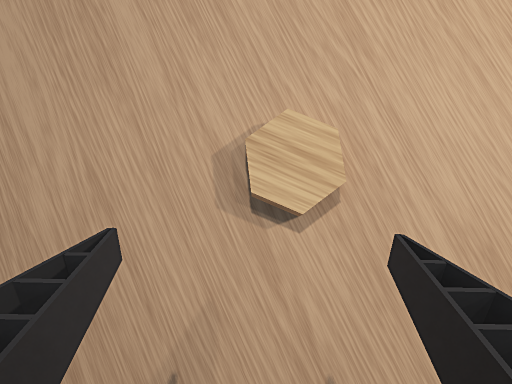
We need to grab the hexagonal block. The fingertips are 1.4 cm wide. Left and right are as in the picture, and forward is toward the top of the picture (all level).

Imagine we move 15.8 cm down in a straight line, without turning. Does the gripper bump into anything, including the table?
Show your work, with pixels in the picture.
Path of the gripper's tip: (255, 247) to (254, 246)
Height above the table: 13.1 cm to -2.7 cm
After 12.8 cm, a finger hits the table at (319, 255).
Answer: Yes
